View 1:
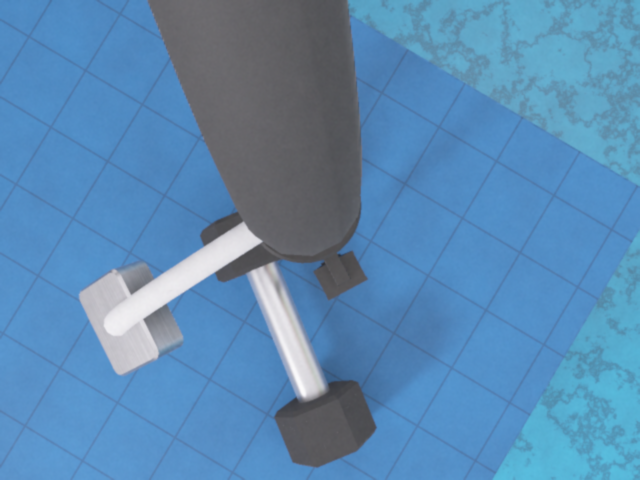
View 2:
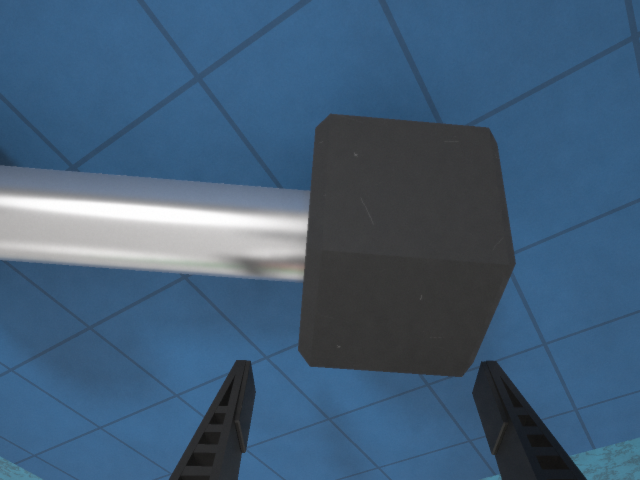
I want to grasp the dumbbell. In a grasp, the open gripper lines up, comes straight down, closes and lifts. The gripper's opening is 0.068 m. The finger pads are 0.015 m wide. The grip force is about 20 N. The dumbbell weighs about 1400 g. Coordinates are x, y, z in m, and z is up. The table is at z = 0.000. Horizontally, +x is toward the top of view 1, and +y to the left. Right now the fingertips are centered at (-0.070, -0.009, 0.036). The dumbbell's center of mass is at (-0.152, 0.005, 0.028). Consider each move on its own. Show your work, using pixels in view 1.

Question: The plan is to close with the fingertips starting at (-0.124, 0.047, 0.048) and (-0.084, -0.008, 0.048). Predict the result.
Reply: Open fingertips: (226, 294) and (305, 236)
Their height above the table: 0.048 m
Way in: clear.
The fingers overlap it by 0.009 m from their tips.
They meet a corner or a slope.
That's too steep for friction to hold.
Answer: It slips out of the fingers as they lift.

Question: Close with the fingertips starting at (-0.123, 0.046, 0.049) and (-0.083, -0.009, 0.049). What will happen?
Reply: Open fingertips: (227, 292) and (306, 234)
Their height above the table: 0.049 m
Way in: clear.
The fingers overlap it by 0.008 m from their tips.
They meet a corner or a slope.
That's too steep for friction to hold.
Answer: It slips out of the fingers as they lift.
